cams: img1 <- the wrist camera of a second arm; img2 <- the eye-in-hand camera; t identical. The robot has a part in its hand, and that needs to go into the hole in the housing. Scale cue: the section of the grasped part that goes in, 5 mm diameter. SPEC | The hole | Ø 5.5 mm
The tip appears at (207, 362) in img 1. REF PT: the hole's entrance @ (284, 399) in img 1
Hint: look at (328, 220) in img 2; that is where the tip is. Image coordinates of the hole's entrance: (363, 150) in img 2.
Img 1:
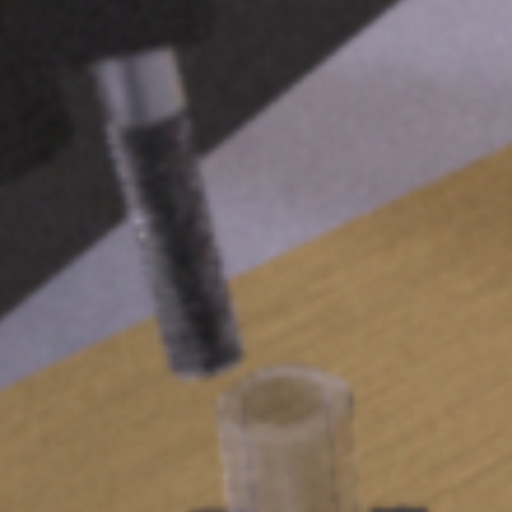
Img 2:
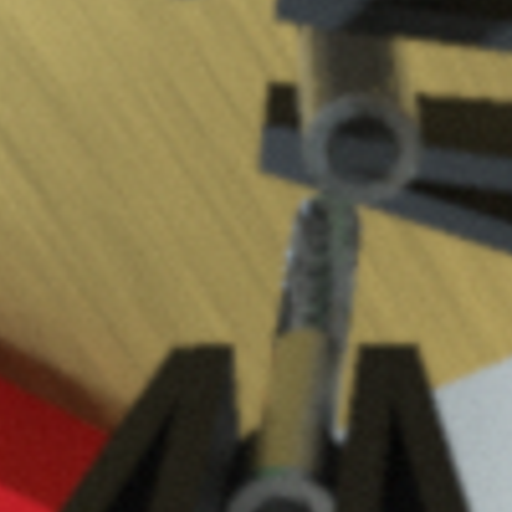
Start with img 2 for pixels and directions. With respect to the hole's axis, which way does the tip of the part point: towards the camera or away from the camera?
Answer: Towards

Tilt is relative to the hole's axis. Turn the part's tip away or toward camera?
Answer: away

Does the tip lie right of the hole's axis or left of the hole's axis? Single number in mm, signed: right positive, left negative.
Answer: -2.9

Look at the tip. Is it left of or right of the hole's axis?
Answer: Left

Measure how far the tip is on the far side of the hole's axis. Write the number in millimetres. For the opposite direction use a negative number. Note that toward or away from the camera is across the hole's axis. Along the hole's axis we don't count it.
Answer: 4.4

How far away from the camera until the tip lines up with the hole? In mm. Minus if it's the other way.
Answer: -4.4

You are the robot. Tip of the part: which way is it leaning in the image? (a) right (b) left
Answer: a

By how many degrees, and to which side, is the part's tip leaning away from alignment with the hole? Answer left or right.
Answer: 7 degrees, right
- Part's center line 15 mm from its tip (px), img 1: (153, 145)
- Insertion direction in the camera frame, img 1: [0.01, 0.85, 0.52]
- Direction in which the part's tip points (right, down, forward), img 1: [0.15, 0.89, 0.44]
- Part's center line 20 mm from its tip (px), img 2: (304, 382)
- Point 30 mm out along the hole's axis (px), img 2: (384, 342)
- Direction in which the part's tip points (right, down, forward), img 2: [0.01, -0.48, 0.88]
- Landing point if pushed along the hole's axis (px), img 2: (327, 211)
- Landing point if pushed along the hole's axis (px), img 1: (210, 383)

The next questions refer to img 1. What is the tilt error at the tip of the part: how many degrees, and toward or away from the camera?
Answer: 7° toward the camera

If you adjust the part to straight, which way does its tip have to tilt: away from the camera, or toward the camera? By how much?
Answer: Away from the camera, 7 degrees
